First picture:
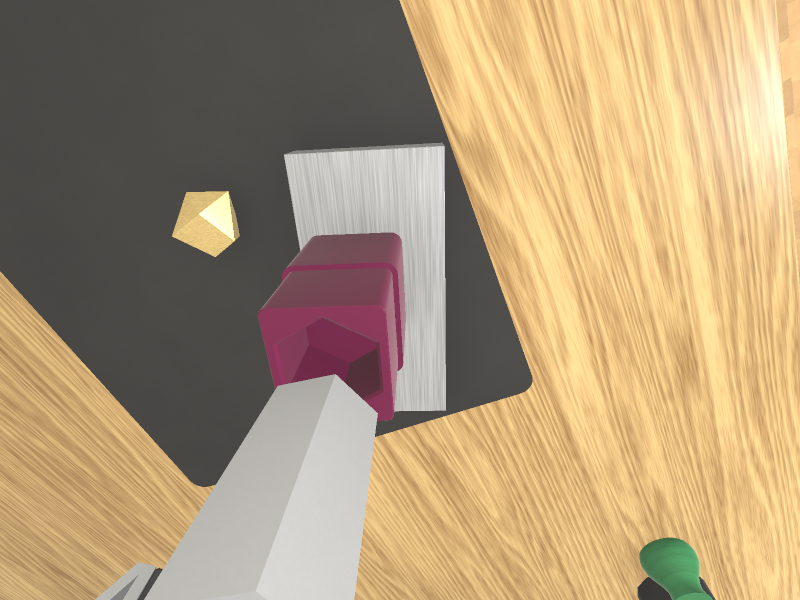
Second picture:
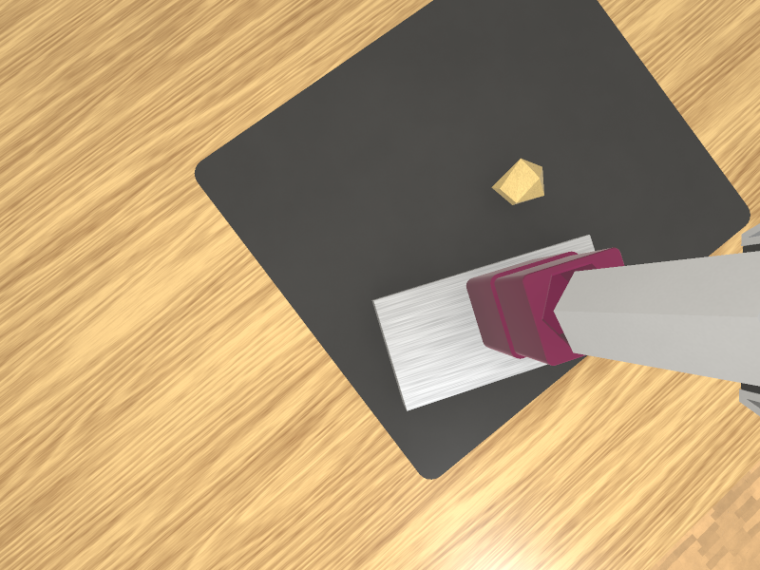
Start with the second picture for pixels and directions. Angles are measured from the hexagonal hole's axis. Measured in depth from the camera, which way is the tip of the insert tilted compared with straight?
Toward the camera
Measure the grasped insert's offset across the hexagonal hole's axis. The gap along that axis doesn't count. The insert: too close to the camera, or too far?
Too close
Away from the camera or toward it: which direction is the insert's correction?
Away from the camera.
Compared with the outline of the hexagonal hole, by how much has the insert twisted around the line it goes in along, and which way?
Clockwise, 20°.
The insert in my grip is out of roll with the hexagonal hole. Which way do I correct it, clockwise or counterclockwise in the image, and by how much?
Counterclockwise, by 20°.
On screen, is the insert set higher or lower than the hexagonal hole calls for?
lower
